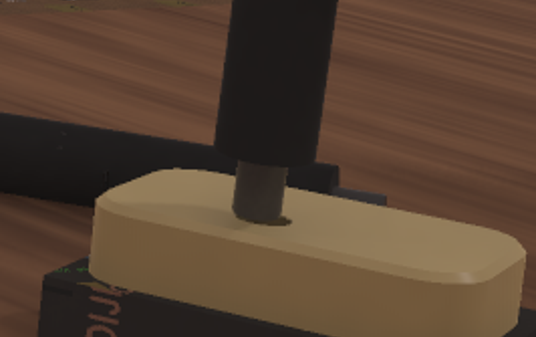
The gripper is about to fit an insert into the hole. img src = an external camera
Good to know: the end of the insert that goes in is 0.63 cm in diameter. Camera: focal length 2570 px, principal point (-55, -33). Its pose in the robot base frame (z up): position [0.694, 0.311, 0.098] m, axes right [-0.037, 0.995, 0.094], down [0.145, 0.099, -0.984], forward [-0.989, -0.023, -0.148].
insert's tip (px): (256, 213)
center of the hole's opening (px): (263, 218)
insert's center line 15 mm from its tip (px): (271, 100)
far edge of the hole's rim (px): (264, 212)
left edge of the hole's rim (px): (235, 214)
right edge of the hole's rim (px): (291, 221)
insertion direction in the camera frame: [-0.09, 0.98, 0.15]
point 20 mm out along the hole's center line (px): (281, 65)
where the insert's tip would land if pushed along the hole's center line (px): (255, 219)
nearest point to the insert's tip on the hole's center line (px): (264, 212)

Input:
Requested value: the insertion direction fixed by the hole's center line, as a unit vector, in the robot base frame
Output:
[0.00, 0.00, -1.00]

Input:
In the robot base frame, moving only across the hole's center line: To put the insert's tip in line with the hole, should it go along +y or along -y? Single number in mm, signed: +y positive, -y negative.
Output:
1.1

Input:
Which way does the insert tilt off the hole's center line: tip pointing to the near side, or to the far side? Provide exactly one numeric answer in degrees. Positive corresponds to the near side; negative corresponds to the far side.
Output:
-4

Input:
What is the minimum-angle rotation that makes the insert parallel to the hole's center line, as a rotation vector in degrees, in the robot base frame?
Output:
[1, -4, 0]

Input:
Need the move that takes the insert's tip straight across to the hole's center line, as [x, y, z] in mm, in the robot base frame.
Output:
[-0.8, 1.1, 0.0]
